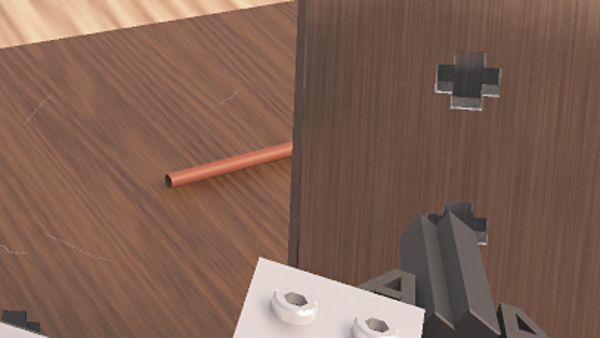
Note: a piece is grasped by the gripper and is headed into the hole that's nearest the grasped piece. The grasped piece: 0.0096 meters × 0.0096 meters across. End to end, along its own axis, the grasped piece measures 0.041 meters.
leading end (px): (438, 248)
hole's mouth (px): (468, 80)
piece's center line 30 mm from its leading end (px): (451, 323)
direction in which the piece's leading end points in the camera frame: [0.05, -0.11, 0.99]
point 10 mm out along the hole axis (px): (468, 108)
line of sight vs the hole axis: 25°
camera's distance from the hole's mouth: 28.9 cm
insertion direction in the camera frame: [0.10, -0.35, 0.93]
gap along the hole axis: 55.7 mm
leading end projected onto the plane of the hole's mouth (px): (443, 68)
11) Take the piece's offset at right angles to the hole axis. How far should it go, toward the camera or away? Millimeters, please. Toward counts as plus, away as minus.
-2.1 mm
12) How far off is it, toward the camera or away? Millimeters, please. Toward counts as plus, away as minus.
+2.1 mm
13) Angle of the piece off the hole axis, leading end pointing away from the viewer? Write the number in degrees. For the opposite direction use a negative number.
14
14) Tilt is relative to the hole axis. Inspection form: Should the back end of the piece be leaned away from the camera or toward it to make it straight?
The back end should be leaned 14° away from the camera.
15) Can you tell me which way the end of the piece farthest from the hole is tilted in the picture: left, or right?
Right
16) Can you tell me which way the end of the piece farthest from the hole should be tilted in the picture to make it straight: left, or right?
Left
